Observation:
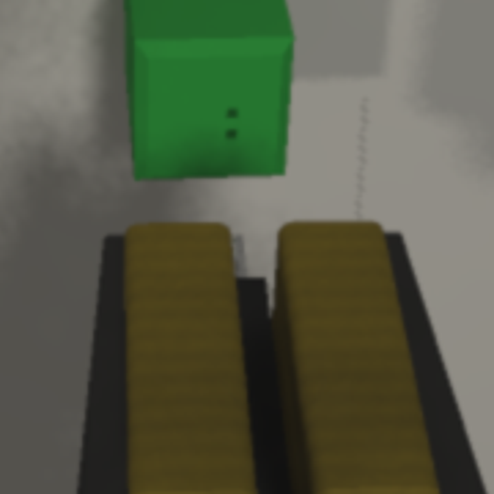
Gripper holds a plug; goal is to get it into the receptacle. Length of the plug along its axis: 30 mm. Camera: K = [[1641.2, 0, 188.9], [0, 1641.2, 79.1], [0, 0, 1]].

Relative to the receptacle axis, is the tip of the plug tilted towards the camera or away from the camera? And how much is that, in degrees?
Towards, 1 deg

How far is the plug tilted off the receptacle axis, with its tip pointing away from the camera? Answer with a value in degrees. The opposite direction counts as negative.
-1

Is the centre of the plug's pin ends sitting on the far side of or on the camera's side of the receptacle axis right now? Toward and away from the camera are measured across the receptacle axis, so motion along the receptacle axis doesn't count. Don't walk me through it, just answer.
Camera's side

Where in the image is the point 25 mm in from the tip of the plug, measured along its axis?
(260, 471)

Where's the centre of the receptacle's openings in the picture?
(231, 124)

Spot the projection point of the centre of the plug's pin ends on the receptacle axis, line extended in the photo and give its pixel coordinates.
(259, 285)

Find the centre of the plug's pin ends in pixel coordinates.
(237, 249)

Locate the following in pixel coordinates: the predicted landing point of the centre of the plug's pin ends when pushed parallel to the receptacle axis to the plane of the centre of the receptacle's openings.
(212, 90)

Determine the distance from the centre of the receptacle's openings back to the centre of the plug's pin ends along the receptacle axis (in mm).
24.5 mm

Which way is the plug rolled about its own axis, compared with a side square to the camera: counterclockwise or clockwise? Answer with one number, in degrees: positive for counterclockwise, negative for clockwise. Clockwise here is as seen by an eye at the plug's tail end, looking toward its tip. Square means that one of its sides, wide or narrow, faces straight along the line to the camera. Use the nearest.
-7

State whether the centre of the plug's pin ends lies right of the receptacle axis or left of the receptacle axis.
Left

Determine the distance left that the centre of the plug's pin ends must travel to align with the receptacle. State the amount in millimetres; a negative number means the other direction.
-1.3
